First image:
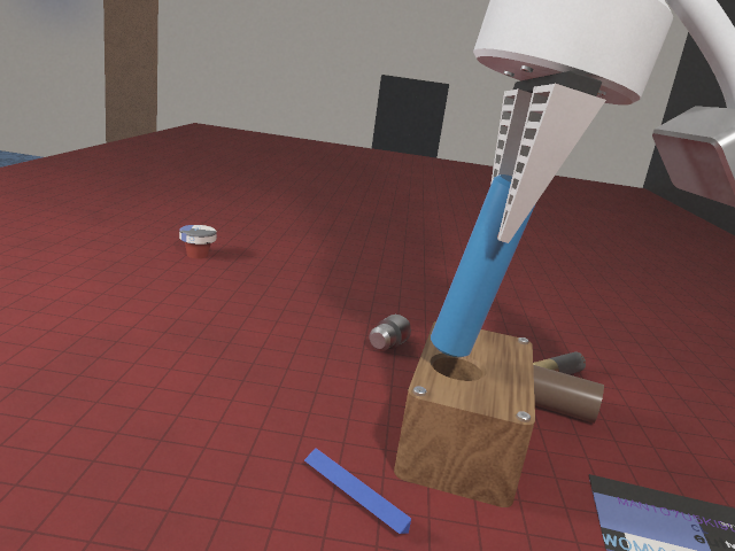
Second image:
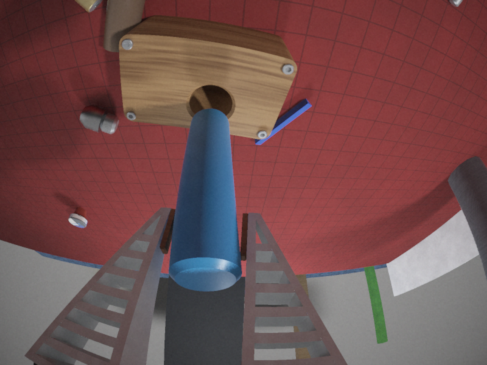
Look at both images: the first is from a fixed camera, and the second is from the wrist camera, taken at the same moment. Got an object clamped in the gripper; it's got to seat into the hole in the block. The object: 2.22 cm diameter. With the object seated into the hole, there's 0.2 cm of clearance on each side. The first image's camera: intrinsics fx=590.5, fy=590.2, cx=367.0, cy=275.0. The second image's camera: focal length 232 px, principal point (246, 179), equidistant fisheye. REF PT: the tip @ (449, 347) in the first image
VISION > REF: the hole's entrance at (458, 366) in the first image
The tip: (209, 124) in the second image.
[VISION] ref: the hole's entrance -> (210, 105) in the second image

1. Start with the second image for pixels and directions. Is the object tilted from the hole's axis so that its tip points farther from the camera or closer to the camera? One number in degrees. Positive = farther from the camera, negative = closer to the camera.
10.1
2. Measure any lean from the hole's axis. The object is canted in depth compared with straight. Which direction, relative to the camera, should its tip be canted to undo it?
Toward the camera
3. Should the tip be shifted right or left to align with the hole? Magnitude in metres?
Left, 0.001 m
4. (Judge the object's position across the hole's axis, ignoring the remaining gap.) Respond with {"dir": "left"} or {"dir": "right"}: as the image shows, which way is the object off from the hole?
{"dir": "right"}
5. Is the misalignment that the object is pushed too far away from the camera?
Yes
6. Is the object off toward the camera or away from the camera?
away from the camera
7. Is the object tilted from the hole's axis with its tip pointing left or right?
Left
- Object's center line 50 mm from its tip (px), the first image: (484, 262)
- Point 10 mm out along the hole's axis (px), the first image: (461, 349)
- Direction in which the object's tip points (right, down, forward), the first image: [-0.29, 0.87, 0.39]
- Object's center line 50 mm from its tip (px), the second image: (206, 183)
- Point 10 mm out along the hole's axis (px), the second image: (208, 115)
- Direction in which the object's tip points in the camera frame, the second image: [-0.10, -0.67, 0.74]
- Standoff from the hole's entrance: 0.010 m
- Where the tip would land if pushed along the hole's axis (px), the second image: (211, 114)
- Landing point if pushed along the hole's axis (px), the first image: (445, 364)
